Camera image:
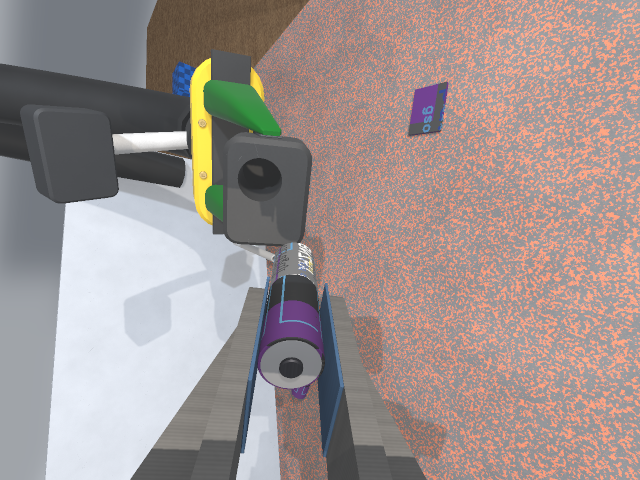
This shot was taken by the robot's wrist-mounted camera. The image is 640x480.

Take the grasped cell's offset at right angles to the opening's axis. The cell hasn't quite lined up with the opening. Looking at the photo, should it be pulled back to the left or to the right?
It should be pulled back to the left.
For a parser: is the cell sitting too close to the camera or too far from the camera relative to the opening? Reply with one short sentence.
It is too far from the camera.
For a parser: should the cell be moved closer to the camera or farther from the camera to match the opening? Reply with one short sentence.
It should be moved closer to the camera.
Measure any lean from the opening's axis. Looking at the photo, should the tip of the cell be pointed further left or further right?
It should be pointed further left.
